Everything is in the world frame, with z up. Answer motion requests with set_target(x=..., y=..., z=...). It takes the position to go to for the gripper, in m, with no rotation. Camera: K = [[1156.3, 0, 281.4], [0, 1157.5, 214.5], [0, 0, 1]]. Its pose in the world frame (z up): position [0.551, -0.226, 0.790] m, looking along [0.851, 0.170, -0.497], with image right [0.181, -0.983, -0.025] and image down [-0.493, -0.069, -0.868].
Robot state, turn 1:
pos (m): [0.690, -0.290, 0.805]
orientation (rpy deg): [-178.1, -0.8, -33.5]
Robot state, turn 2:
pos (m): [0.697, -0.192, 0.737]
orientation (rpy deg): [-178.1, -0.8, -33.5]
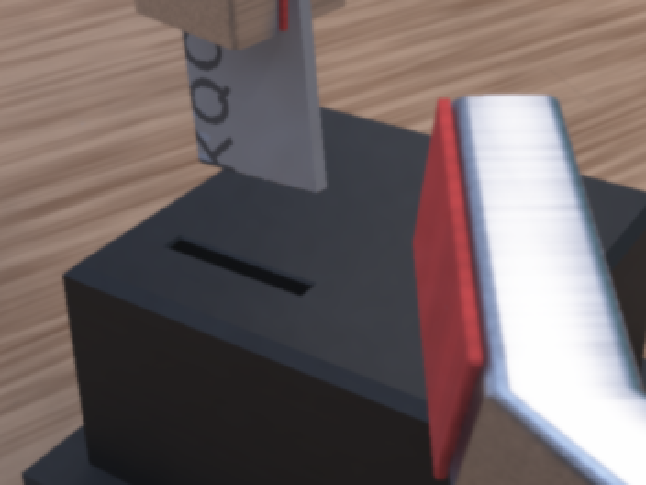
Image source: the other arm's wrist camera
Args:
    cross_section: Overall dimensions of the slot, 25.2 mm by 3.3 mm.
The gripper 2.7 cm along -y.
set_target(x=0.697, y=-0.219, z=0.737)

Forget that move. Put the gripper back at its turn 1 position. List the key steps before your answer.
Now at [0.697, -0.192, 0.737]
Move by [-0.007, -0.098, 0.068]
x: 0.697 - 0.007 = 0.690
y: -0.192 - 0.098 = -0.290
z: 0.737 + 0.068 = 0.805
=> set_target(x=0.690, y=-0.290, z=0.805)

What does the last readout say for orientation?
[-178.1, -0.8, -33.5]

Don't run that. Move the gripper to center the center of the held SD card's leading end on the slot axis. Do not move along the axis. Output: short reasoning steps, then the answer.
Now at [0.697, -0.192, 0.737]
Move by [0.002, 0.005, 0.000]
x: 0.697 + 0.002 = 0.699
y: -0.192 + 0.005 = -0.187
z: 0.737 + 0.000 = 0.737
=> set_target(x=0.699, y=-0.187, z=0.737)
